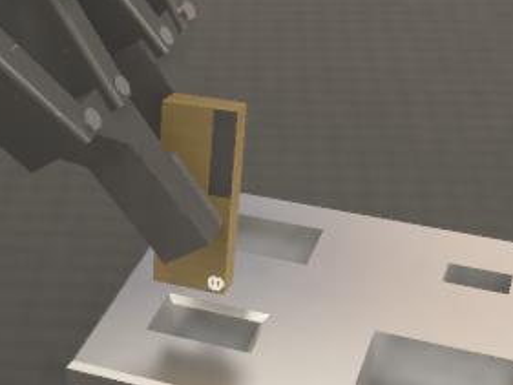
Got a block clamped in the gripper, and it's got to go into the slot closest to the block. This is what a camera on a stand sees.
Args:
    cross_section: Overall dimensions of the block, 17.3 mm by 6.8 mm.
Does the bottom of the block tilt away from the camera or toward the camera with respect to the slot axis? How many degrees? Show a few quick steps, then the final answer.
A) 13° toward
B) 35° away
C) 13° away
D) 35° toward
If it were straight, the block would be seen about 53° from end-on
It's seen about 66° from end-on
Its top leans 66 - 53 = 13° away from the camera, so its bottom points toward the camera
So: A
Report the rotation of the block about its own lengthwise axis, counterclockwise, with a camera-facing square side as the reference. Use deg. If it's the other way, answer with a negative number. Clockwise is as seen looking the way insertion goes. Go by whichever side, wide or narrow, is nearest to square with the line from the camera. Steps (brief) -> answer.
Across its bottom, its midline runs from (159, 276) to (226, 290)
Square to the camera, that would run from (157, 280) to (227, 285)
So it's rolled about 18° clockwise
So: -18
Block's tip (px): (192, 283)
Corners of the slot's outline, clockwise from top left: (172, 297), (261, 317), (246, 347), (154, 327)
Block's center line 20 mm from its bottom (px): (197, 202)
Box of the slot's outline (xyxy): [154, 297, 261, 347]
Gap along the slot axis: 12.1 mm
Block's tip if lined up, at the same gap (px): (208, 281)
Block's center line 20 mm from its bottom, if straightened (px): (192, 211)
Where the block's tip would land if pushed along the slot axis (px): (192, 324)
